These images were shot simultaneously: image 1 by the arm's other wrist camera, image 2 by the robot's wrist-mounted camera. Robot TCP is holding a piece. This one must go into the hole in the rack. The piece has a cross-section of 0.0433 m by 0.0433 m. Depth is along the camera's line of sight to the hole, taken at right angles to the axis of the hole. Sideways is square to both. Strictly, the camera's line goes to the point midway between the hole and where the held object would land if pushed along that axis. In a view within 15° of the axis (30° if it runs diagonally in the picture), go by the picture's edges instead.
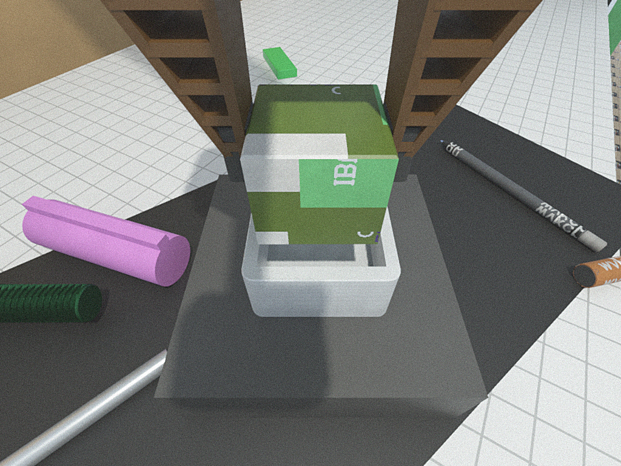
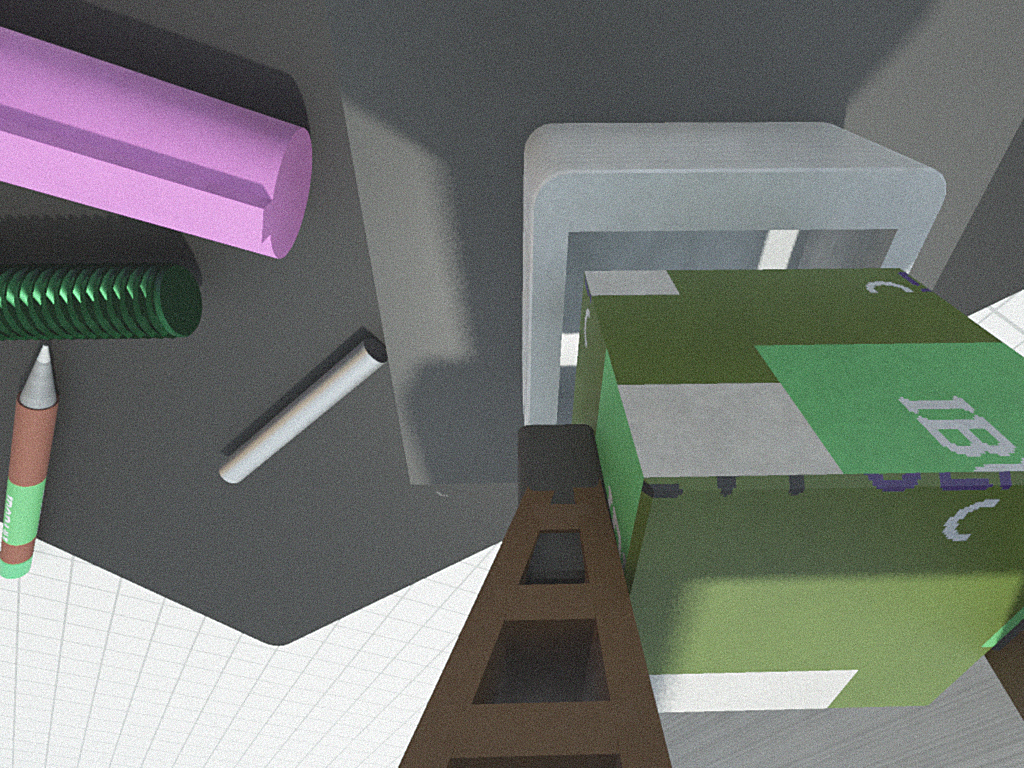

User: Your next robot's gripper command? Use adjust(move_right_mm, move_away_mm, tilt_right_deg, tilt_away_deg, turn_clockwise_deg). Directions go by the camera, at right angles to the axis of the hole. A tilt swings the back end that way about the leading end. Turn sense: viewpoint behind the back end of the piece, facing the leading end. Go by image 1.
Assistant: adjust(1.5, -0.8, 0, 0, 0)
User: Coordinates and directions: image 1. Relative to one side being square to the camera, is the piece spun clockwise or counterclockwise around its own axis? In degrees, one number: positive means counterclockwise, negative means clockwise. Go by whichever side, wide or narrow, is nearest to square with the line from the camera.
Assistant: +1
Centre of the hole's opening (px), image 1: (320, 218)
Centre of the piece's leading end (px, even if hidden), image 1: (317, 203)
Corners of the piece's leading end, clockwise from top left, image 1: (270, 171), (363, 171), (375, 243), (260, 243)
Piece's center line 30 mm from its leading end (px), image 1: (318, 139)
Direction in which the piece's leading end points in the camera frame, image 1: [0.00, 0.65, 0.76]
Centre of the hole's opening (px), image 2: (699, 365)
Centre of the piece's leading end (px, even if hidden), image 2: (706, 391)
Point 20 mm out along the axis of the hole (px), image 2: (740, 445)
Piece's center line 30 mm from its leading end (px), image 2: (786, 549)
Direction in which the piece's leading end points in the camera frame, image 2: [-0.02, -0.60, 0.80]
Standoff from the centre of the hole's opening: 8.2 mm
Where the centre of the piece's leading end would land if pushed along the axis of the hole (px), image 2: (692, 362)
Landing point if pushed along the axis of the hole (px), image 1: (317, 217)
